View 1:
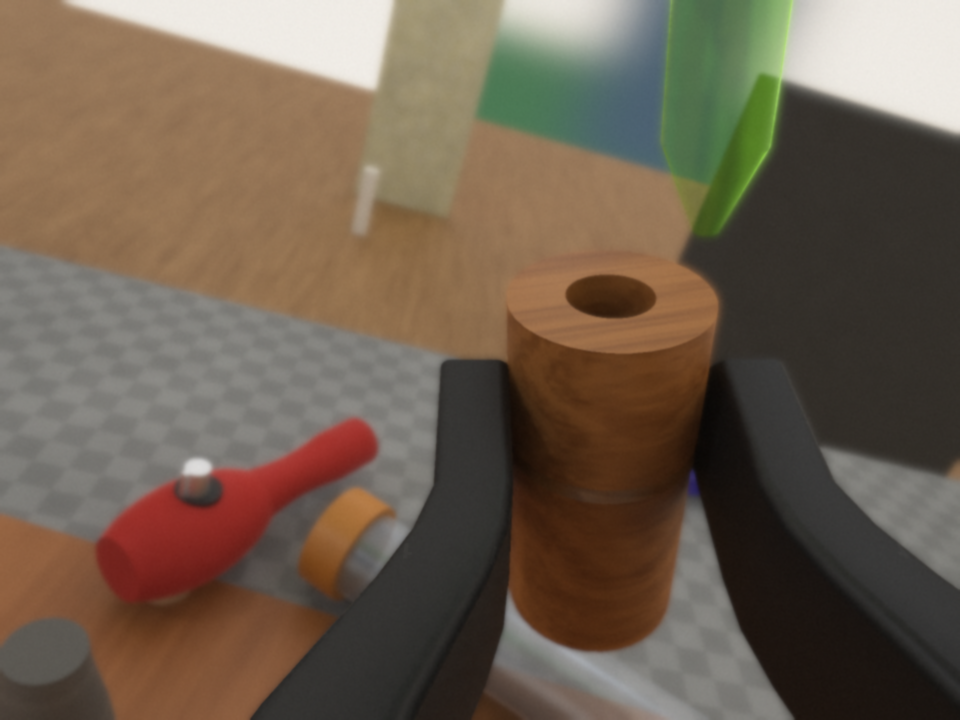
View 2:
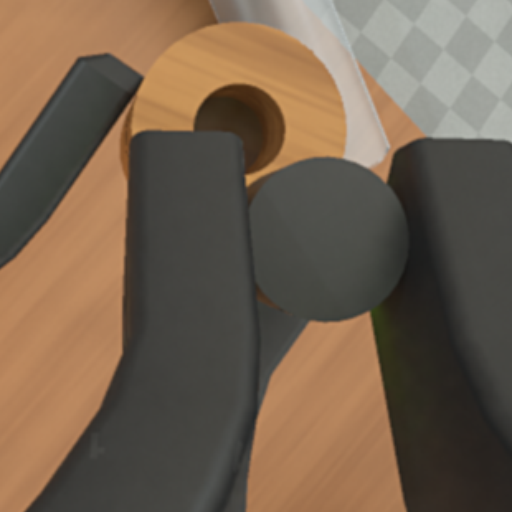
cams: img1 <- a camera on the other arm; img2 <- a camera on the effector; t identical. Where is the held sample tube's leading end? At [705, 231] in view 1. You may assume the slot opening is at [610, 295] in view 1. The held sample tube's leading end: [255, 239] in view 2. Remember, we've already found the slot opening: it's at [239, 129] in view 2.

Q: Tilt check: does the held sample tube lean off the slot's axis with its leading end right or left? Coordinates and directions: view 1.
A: right
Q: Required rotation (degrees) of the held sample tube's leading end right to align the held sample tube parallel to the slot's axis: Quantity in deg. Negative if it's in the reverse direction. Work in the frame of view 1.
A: -2
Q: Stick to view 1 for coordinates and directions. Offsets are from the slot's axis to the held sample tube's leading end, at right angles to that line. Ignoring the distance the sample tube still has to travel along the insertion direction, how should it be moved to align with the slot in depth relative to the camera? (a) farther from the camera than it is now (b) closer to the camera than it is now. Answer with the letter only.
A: a
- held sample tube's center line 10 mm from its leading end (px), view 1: [718, 113]
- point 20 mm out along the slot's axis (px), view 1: [625, 96]
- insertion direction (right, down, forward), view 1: [0.03, 0.83, 0.56]
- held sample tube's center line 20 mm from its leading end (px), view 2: [287, 239]
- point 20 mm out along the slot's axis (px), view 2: [268, 116]
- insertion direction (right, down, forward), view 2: [-0.02, 0.05, 1.00]
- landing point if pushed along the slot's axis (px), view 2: [241, 236]
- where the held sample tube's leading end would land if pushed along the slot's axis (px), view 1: [689, 339]
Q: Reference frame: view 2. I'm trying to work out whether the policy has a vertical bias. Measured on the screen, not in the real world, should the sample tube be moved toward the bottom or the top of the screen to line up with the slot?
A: Top
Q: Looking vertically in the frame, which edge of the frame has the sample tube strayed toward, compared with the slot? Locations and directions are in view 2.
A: The bottom edge
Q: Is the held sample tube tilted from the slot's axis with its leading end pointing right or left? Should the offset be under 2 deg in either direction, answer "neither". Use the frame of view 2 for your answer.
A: neither
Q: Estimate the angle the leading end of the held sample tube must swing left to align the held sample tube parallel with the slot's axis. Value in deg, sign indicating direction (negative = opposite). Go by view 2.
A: 1
